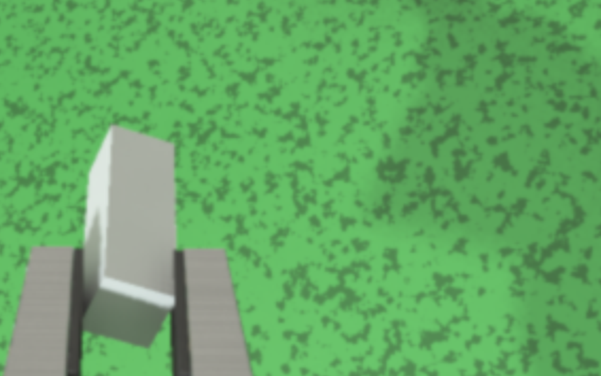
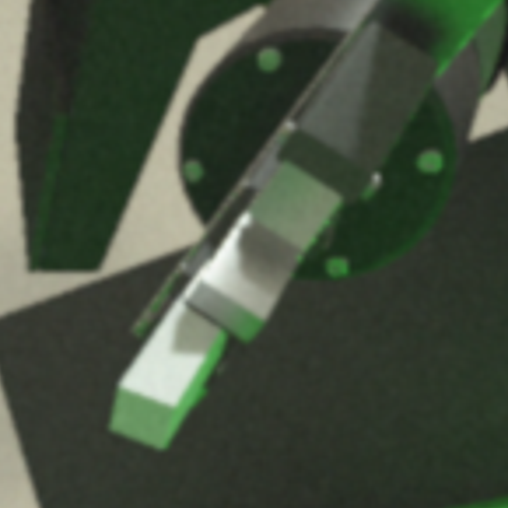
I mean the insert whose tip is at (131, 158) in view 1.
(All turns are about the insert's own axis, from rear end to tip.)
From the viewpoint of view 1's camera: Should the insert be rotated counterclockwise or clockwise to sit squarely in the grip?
counterclockwise

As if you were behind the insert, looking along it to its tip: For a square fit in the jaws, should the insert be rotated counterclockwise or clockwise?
counterclockwise

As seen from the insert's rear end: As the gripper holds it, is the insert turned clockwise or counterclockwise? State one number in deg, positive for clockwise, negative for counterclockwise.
20
